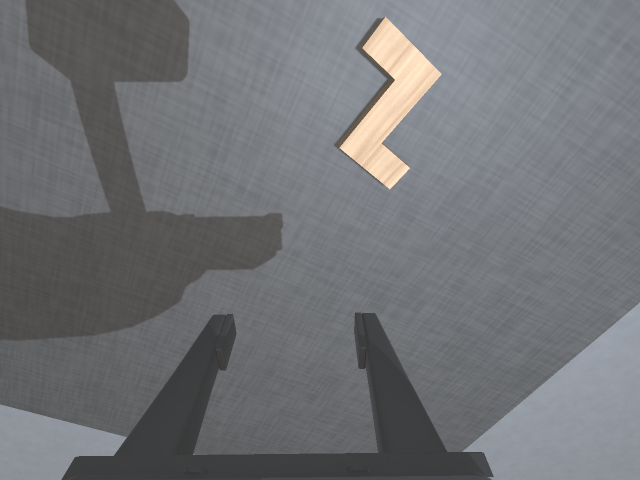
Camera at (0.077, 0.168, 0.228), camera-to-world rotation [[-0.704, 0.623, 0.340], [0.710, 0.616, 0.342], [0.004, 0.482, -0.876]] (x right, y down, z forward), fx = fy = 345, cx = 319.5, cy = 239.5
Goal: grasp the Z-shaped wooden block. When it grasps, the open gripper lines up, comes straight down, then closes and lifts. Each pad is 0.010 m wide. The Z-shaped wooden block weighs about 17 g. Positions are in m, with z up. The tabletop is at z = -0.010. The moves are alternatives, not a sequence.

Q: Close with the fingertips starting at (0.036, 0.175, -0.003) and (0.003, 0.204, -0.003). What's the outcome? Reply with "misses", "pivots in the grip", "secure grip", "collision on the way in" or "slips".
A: misses

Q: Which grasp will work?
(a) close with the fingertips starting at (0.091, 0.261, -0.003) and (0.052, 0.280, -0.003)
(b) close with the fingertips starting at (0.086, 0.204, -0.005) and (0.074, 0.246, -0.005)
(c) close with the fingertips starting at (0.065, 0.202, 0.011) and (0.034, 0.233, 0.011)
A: (b)

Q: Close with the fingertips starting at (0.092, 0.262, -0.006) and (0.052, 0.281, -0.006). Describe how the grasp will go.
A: A finger hits the Z-shaped wooden block on the way in.

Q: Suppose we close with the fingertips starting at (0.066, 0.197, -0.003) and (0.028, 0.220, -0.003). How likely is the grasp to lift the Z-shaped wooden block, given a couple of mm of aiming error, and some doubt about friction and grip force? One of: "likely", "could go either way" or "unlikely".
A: likely

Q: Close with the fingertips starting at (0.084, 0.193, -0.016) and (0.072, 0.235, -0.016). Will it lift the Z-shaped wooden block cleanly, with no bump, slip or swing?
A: No
